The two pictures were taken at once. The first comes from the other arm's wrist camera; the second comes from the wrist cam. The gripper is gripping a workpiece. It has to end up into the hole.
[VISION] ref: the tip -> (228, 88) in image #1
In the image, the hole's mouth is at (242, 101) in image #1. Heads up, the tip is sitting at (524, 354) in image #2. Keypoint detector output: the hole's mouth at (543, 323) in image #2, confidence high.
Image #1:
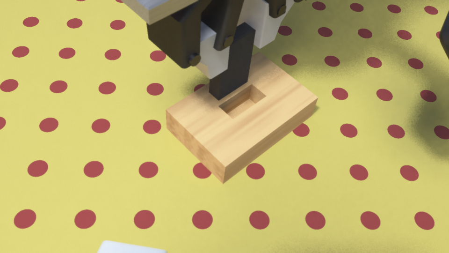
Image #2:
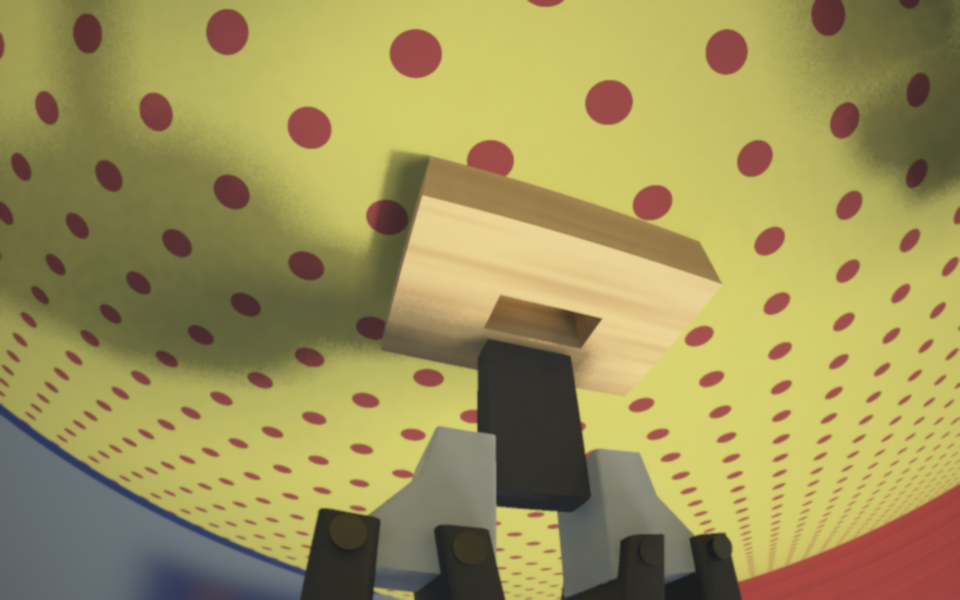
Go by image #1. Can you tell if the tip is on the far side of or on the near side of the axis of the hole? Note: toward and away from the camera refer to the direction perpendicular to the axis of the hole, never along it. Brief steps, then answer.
Image #1: tip at (228, 88), hole at (242, 101)
Image #2: tip at (524, 354), hole at (543, 323)
Let g be the gap along the axis, d the offset away from image #1's camera, and s the offset to the right in image #1
s ≈ -7.0 mm
In image #1 it looks 4.7 mm out along the axis: 0.66 g + 0.76 d + 0.02 s = 4.7
In image #2 it looks -4.6 mm across the axis (right is positive): -0.98 d - 0.21 s = -4.6
Solving: g = 0.2 mm, d = 6.2 mm
=> far side
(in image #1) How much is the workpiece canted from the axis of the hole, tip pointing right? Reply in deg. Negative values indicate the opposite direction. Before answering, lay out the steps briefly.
Tip at (228, 88)
30 mm back along its center line: (234, 36)
If it were straight, that would be at (234, 36)
The difference has a component of 0.0 px left
At about 2.55 px/mm, that's 0.0 / 2.55 = 0.0 mm
Its back end leans asin(0.0 / 30) = 0° that way
=> 0
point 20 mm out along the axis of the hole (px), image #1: (247, 68)
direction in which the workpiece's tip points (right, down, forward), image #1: [-0.07, 0.61, 0.79]
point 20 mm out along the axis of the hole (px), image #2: (554, 415)
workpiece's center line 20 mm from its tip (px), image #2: (530, 443)
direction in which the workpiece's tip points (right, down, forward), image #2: [0.00, -0.70, 0.72]
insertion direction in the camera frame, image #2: [0.00, -0.70, 0.72]
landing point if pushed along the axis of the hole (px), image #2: (524, 353)
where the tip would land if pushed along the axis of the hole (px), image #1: (228, 88)
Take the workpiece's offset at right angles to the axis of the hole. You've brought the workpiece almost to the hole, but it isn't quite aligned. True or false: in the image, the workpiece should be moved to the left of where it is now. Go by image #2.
False
